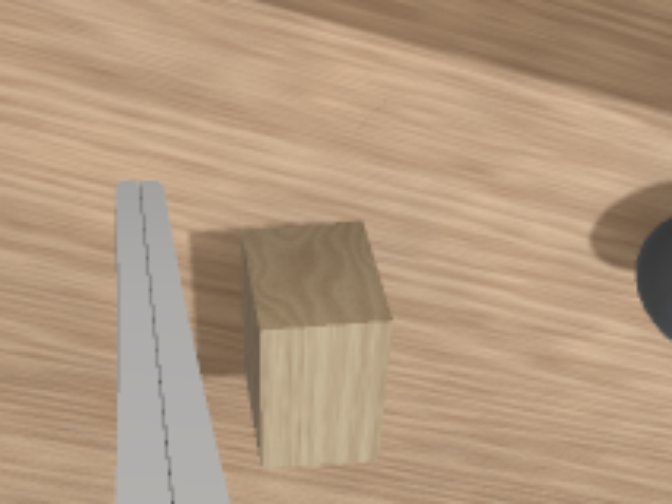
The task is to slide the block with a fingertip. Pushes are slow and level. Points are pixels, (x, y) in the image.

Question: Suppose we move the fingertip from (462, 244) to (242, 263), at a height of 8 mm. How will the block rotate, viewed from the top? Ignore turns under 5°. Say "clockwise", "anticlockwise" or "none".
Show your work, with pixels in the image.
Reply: In the image, it goes mostly left.
The center of mass is at (310, 347). Projected to the push's height, it's at (304, 322).
The push's line passes above the center of mass.
Pushing left, above the center of mass, turns it counterclockwise.
Answer: anticlockwise
